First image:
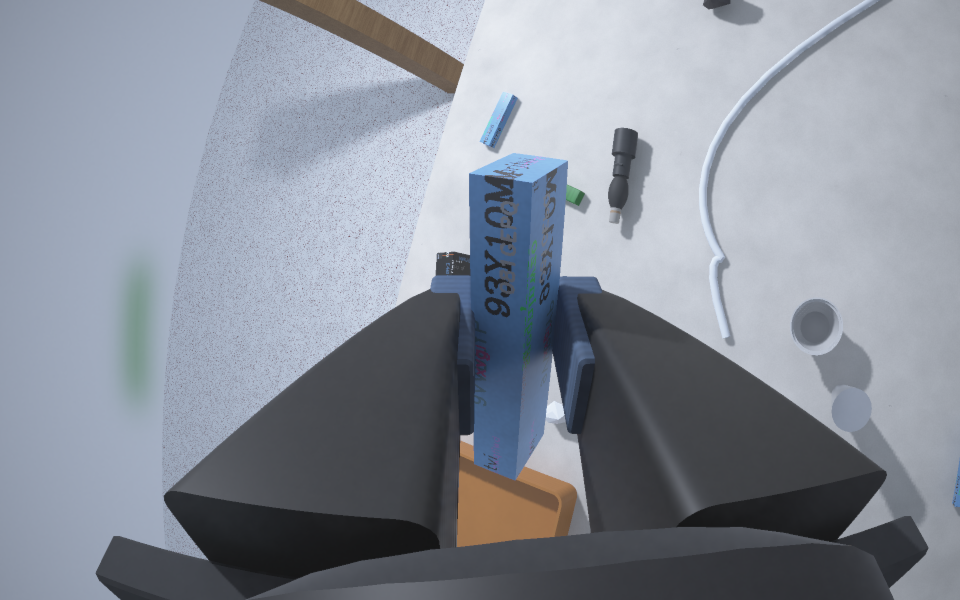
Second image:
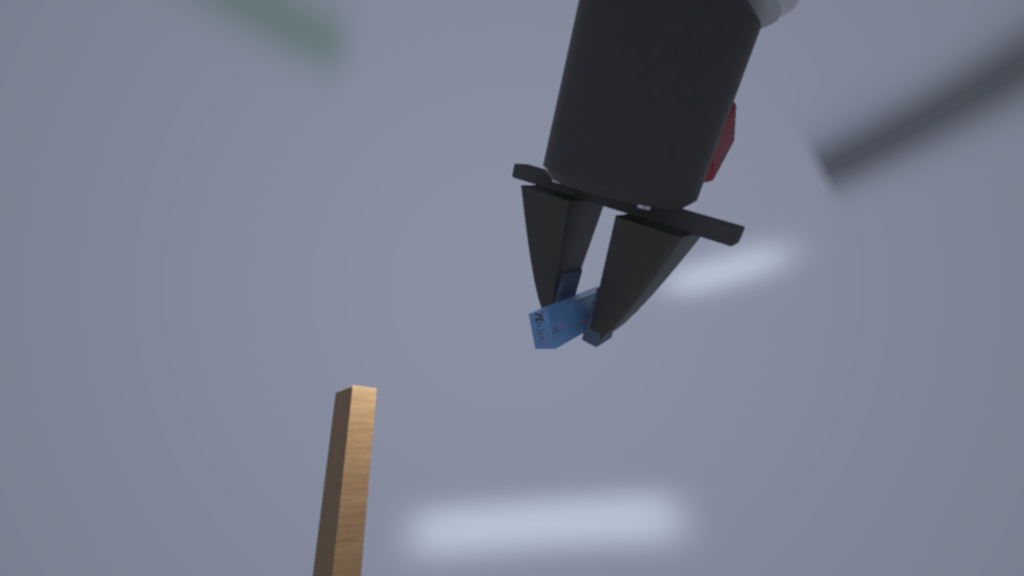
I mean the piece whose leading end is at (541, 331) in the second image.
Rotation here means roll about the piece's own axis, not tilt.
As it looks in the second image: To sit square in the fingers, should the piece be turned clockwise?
yes

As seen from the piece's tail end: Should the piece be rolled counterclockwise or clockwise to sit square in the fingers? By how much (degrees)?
28.5° counterclockwise

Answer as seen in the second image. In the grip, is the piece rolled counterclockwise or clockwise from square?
counterclockwise
